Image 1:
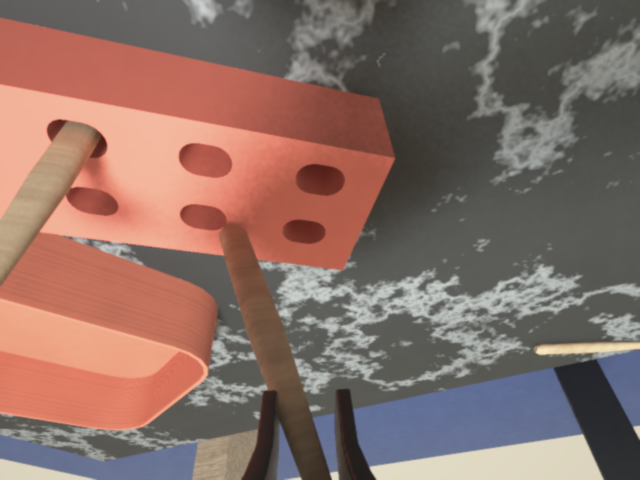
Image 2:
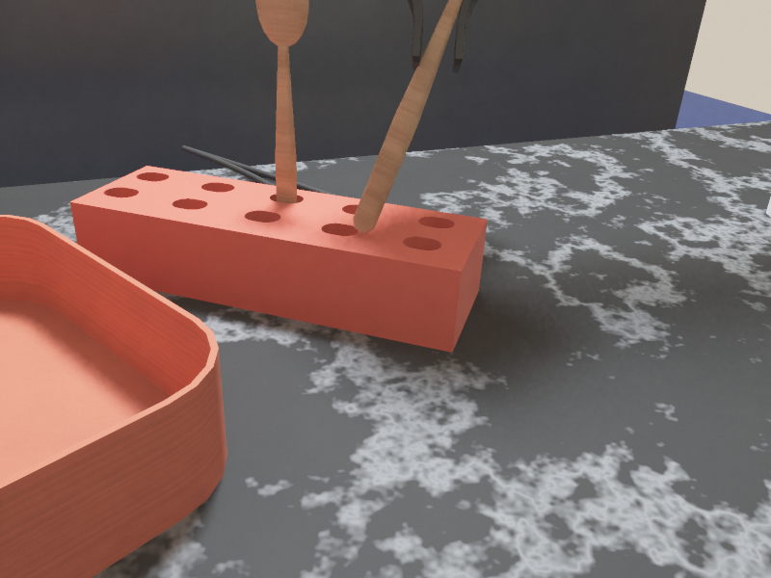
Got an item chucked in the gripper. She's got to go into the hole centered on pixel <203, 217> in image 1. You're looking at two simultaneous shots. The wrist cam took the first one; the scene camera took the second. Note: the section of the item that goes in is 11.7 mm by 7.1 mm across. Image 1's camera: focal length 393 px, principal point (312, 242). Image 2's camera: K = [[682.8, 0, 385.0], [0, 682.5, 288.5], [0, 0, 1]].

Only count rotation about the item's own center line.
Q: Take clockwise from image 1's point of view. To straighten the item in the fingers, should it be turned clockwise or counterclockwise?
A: Counterclockwise
